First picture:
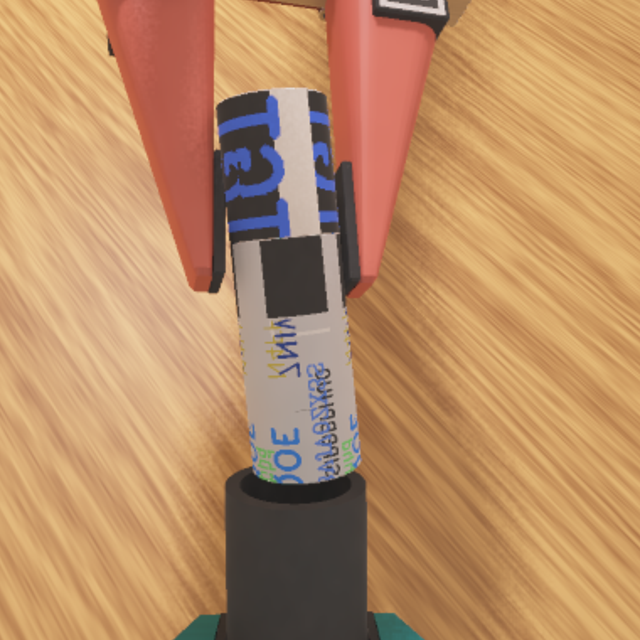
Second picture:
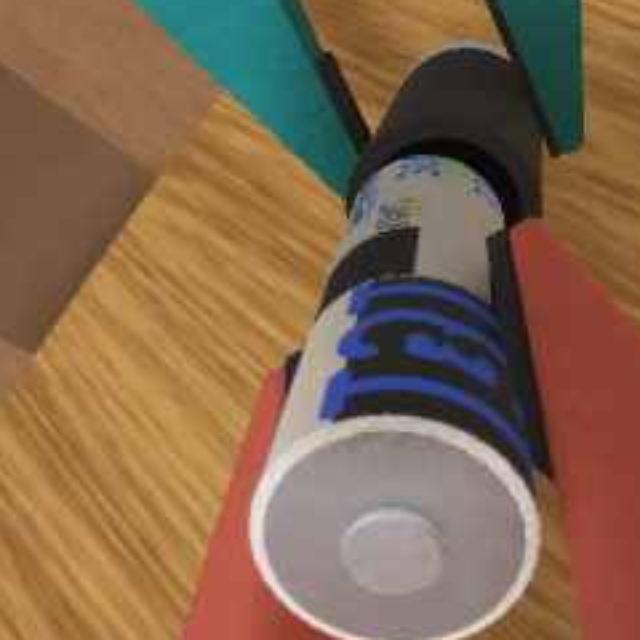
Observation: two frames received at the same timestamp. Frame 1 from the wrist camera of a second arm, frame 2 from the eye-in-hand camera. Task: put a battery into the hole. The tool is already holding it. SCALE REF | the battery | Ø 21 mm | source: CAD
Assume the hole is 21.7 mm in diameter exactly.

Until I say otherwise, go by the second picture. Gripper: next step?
Swing the battery's rear end 3 degrees left and 4 degrees away from the camera, pivoting on its tip. Shift the battery 2 mm right and 2 mm toward the camera. Then guide it straight in.
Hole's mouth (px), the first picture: (295, 482)
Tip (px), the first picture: (307, 465)
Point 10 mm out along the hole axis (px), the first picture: (295, 431)
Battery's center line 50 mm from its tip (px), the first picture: (281, 207)
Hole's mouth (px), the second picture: (443, 212)
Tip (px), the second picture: (427, 229)
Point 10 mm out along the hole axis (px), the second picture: (436, 239)
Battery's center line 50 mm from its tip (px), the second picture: (408, 409)
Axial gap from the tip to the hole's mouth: 3 mm
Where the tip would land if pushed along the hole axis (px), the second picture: (429, 221)
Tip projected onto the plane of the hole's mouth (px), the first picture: (307, 481)
